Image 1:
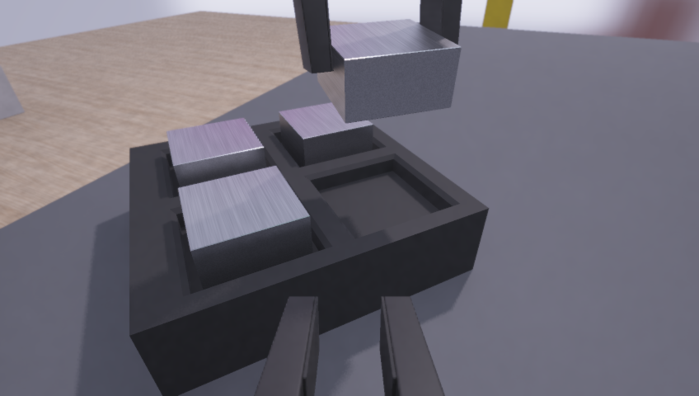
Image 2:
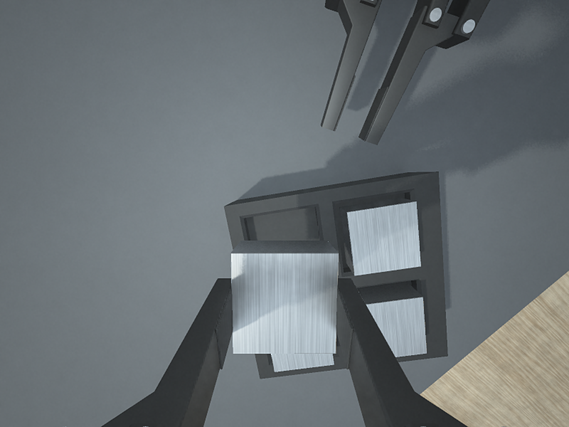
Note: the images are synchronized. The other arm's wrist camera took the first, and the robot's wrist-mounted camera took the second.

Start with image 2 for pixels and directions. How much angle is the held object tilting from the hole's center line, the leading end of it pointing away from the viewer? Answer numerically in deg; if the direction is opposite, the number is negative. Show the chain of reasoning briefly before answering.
Leading end at x=284, y=282
20 mm back along its center line: x=284, y=302
If it were straight, that would be at x=283, y=305
The difference has a component of 3.3 px toward the viewer
At about 2.36 px/mm, that's 3.3 / 2.36 = 1.4 mm
Its rear end leans asin(1.4 / 20) = 4° that way, so its leading end points away from the viewer
Answer: 4

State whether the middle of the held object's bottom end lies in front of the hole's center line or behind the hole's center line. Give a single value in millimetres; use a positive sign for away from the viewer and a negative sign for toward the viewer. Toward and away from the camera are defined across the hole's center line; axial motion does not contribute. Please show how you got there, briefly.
Image 2: leading end at x=284, y=282, hole at x=285, y=248
Image 1: leading end at x=379, y=93, hole at x=377, y=188
Let g be the gap along the axis, d the offset away from image 2's camera, and s the offset to the right in image 2
s ≈ 0.6 mm
In image 2 it looks 15.9 mm out along the axis: 0.32 g + 0.95 d - 0.01 s = 15.9
In image 1 it looks 37.5 mm out along the axis: 0.84 g + 0.52 d - 0.18 s = 37.5
Solving: g = 43.5 mm, d = 2.1 mm
Answer: 2.1

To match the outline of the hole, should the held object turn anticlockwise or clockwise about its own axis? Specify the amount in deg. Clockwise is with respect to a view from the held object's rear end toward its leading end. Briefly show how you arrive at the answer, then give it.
Across its leading end, its midline runs from x=241, y=282 to x=326, y=282
Matched to the hole, that would run from x=242, y=288 to x=326, y=275
So it's rolled about 9° clockwise
Answer: 9° anticlockwise
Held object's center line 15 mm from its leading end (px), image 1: x=381, y=54
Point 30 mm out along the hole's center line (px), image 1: x=380, y=127
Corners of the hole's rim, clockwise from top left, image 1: x=309, y=176, x=393, y=155, x=453, y=202, x=355, y=234
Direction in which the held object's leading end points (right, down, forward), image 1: [0.01, 0.79, 0.62]
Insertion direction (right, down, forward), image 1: [0.00, 0.83, 0.56]
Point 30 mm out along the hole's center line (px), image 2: x=284, y=266
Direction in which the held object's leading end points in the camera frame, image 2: [-0.01, -0.10, 0.99]
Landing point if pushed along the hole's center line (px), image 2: x=285, y=251
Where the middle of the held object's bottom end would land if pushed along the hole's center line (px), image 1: x=375, y=186

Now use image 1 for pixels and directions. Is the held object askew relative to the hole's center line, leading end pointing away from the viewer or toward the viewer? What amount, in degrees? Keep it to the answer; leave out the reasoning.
4° away

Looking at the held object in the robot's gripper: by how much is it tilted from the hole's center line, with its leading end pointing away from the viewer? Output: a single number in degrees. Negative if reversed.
4

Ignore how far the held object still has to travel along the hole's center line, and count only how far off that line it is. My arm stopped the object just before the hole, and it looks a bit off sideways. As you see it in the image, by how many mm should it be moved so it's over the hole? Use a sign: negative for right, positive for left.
-1.3 mm

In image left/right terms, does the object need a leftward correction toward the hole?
No
